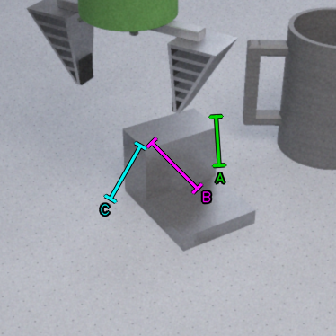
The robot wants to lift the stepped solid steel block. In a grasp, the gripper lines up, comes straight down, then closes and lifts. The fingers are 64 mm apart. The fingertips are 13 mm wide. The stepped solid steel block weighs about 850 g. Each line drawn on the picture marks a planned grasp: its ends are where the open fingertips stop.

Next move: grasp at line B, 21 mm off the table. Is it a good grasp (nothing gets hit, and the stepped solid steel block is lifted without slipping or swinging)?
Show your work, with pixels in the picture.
Open fingertips: (151, 142) and (197, 188)
Way in: clear.
The fingers overlap it by 28 mm from their tips.
Width at the pads: 29 mm
Once gripped, the pads press on it head-on.
Weight: about 850 g
Center of mass: (177, 172), 10 mm horizontally from the middle of where it's gripped
The pads can hold that.
Answer: Yes.
